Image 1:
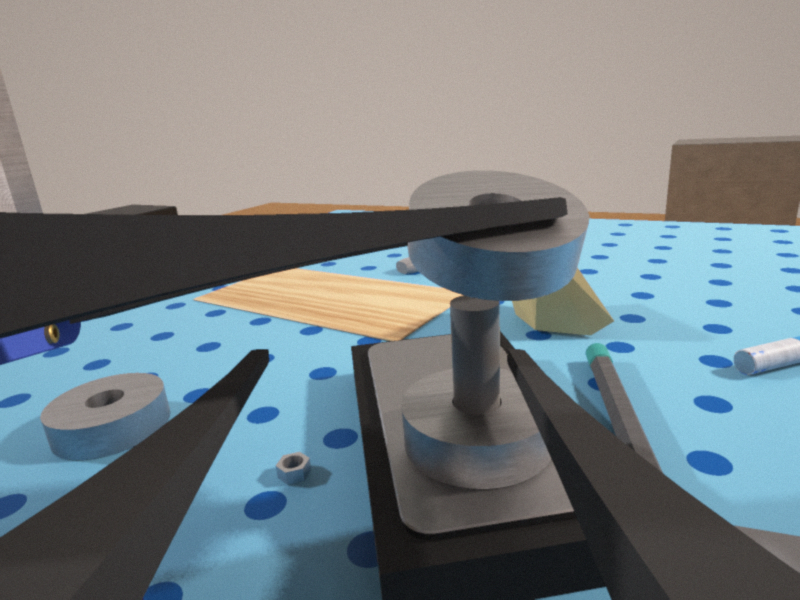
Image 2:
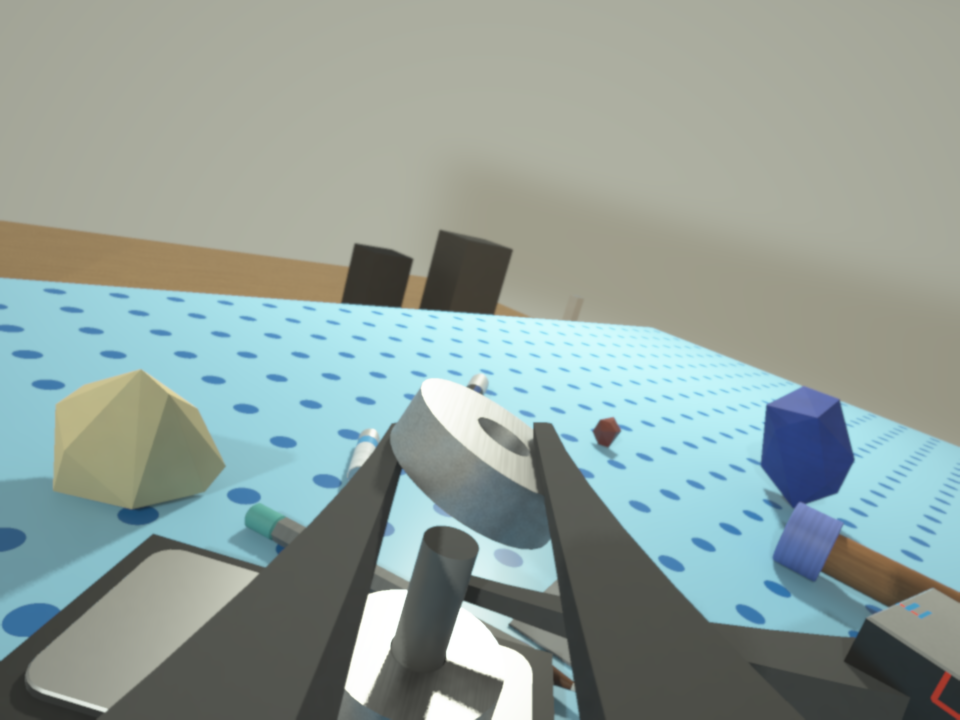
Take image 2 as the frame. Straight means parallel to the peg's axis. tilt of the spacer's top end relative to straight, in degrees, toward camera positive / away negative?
-2.9°
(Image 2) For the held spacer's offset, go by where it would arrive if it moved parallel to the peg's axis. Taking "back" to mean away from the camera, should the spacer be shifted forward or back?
forward
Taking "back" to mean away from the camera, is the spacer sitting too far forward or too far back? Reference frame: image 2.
too far back
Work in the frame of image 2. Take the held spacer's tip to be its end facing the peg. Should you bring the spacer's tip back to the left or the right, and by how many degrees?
The right, 17.6°
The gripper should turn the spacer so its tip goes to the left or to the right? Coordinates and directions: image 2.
So the tip goes to the right.
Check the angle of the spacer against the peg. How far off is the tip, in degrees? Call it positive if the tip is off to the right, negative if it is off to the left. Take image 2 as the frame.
-17.6°
